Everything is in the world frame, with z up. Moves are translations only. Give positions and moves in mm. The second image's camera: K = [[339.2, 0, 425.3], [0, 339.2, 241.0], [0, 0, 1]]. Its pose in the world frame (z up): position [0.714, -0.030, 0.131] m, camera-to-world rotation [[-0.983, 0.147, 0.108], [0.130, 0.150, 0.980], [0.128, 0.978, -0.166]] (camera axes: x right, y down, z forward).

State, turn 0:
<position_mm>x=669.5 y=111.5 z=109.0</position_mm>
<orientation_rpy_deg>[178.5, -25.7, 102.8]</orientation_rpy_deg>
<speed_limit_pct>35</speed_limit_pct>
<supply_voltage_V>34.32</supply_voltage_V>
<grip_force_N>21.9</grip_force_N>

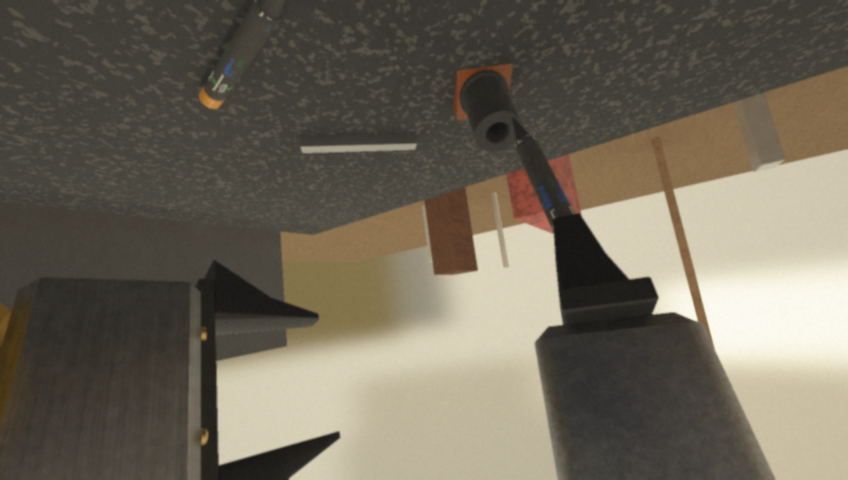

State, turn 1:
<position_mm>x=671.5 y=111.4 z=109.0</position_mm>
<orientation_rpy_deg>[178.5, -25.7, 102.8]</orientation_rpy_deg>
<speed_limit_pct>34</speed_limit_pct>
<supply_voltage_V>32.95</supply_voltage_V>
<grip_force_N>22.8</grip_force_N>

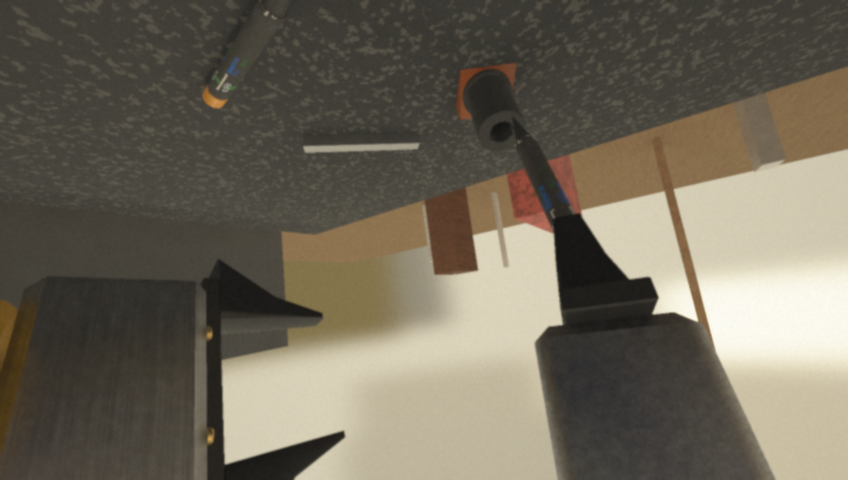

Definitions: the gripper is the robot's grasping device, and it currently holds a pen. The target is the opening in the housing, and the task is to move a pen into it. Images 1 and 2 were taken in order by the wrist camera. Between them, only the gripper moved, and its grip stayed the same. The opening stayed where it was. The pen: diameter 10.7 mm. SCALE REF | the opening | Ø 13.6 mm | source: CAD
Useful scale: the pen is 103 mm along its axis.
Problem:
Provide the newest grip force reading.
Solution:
22.8 N
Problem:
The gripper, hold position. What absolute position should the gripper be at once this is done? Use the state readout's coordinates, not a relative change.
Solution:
x=671.5 y=111.4 z=109.0
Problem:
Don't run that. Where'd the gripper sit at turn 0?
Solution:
x=669.5 y=111.5 z=109.0
